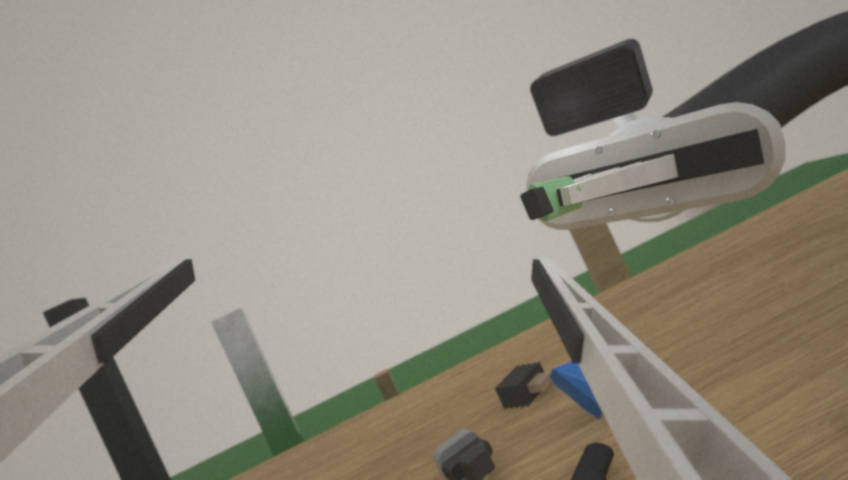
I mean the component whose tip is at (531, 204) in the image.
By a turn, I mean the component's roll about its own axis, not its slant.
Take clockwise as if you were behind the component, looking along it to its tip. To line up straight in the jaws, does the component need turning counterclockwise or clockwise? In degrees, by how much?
11 deg counterclockwise
